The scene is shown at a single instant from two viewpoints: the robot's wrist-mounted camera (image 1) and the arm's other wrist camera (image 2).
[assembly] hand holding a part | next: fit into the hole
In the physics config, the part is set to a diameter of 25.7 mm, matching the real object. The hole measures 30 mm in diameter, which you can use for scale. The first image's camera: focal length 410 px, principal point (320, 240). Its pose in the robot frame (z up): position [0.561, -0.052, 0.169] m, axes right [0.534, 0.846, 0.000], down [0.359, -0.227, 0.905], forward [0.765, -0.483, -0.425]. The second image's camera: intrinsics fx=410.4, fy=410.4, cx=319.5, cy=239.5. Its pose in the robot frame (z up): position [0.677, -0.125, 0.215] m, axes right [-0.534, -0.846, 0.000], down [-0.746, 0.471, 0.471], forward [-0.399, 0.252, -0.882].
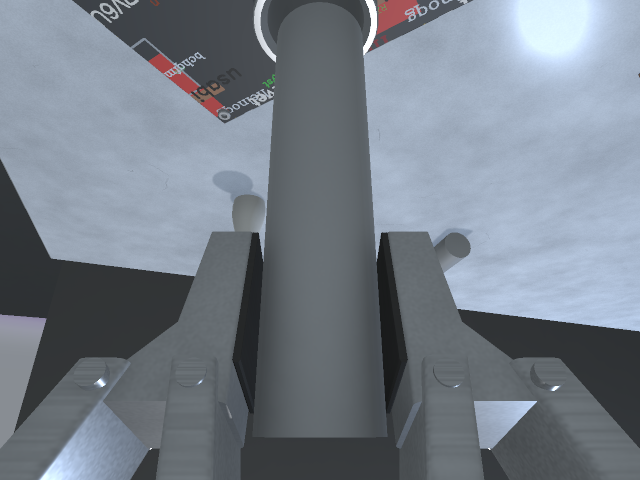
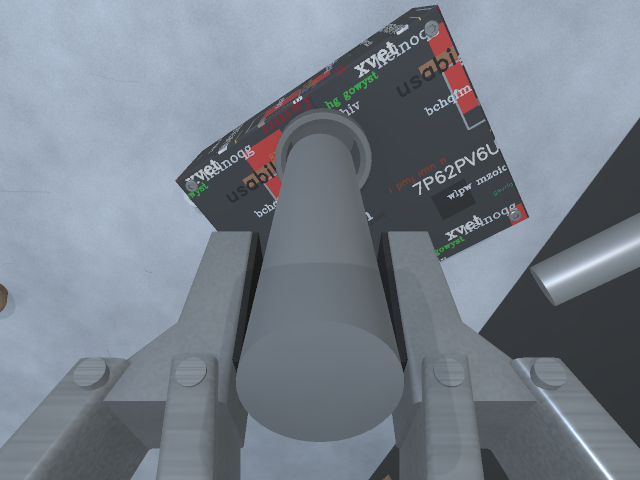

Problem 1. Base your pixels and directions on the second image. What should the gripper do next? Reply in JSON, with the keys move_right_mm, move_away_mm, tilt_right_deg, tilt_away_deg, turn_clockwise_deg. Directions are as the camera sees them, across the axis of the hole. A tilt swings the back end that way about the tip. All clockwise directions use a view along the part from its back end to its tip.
{"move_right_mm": 1.3, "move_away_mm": 0.1, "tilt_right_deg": 0, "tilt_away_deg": 0, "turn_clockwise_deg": 0}

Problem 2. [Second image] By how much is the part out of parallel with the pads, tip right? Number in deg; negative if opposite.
0
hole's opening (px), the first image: (315, 27)
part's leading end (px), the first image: (320, 42)
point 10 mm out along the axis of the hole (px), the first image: (315, 50)
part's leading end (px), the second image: (319, 167)
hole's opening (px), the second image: (323, 162)
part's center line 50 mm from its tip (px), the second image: (319, 223)
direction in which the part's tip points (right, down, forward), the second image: [0.00, -0.47, 0.88]
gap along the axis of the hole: 6 mm
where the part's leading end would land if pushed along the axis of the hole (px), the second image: (319, 162)
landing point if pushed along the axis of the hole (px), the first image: (320, 28)

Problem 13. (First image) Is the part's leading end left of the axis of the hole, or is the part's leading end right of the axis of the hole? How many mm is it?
right, 1 mm

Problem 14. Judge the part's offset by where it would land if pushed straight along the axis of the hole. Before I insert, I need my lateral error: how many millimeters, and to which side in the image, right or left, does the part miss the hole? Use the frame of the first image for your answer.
1 mm, right
